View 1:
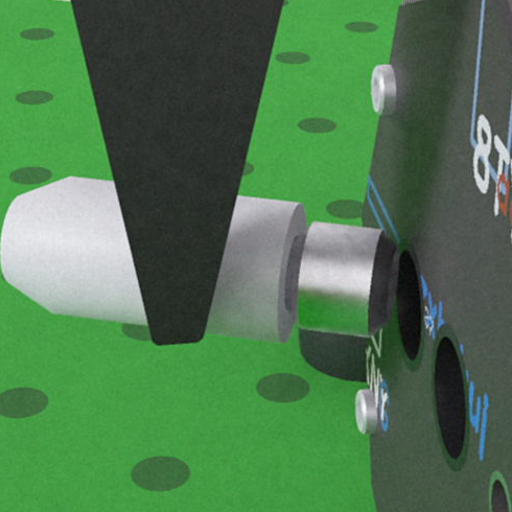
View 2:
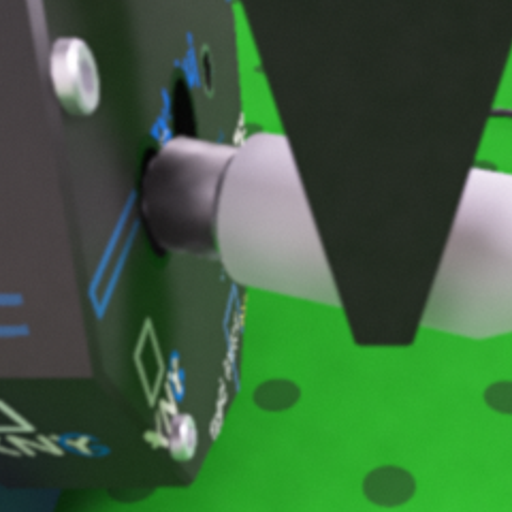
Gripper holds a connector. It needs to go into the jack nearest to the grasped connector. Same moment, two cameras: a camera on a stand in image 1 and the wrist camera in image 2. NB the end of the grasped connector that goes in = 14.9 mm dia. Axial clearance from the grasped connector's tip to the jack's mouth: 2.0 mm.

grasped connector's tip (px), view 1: (393, 285)
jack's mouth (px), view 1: (408, 305)
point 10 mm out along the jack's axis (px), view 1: (336, 309)
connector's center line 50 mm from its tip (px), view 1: (43, 242)
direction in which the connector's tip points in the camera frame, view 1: [0.98, 0.12, -0.15]
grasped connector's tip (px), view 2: (164, 192)
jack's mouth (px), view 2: (156, 203)
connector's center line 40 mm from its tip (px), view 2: (443, 249)
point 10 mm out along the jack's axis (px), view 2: (227, 202)
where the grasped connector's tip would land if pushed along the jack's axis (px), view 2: (150, 192)
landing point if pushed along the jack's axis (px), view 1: (407, 284)
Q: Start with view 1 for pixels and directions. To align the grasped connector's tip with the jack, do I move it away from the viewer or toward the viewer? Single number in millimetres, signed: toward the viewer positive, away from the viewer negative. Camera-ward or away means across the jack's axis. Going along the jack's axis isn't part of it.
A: 0
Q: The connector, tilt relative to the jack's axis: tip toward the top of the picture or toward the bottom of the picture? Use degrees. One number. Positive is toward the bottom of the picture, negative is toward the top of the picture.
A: 11
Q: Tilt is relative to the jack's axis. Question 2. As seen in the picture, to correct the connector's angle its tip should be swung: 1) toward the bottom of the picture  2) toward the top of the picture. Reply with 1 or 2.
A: 2
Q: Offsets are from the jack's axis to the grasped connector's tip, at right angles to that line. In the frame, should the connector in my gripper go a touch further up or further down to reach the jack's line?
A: down
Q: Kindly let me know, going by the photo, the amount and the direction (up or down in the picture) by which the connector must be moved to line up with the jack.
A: Down, 3 mm
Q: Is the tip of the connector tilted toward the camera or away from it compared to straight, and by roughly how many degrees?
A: Toward the camera, 18°
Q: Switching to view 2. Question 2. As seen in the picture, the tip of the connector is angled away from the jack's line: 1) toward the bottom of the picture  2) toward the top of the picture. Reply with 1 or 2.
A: 2
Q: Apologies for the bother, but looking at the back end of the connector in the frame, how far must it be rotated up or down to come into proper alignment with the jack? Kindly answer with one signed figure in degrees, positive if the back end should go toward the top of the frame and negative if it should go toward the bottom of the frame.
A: +10°
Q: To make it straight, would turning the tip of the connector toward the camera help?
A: Yes
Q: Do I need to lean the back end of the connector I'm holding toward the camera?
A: No.
